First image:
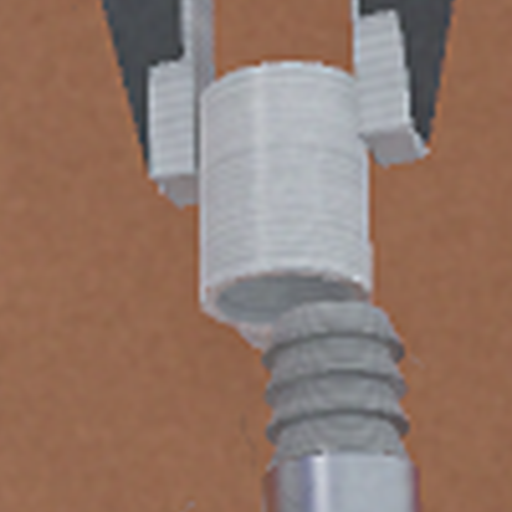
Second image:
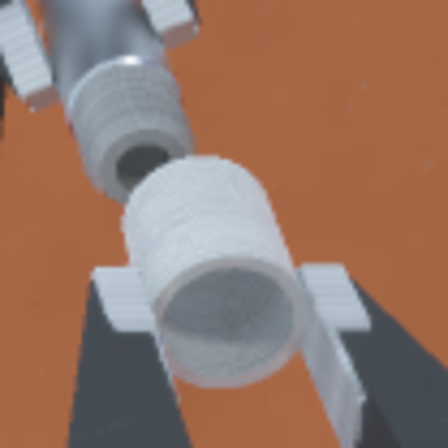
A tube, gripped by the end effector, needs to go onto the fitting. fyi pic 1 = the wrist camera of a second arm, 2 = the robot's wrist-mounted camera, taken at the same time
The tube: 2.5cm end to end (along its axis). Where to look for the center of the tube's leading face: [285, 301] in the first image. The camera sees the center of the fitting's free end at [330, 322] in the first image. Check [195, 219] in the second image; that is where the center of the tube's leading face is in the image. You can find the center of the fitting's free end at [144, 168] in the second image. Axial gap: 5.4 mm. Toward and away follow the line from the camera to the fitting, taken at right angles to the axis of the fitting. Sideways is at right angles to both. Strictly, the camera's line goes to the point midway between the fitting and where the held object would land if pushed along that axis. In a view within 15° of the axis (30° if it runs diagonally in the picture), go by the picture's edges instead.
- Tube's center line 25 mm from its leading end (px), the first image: [282, 104]
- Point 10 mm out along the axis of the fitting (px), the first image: [326, 238]
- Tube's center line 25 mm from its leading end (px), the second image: [227, 322]
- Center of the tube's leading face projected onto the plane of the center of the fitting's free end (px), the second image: [188, 199]
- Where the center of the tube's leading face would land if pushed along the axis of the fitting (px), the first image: [287, 345]
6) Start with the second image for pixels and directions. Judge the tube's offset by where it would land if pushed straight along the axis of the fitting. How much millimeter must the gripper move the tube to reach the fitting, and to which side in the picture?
4.2 mm to the left
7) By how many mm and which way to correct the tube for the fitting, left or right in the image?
4.2 mm left
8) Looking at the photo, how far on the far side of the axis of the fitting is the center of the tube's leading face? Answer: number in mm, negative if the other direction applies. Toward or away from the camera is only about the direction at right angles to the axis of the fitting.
+6.8
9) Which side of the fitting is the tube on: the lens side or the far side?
the far side
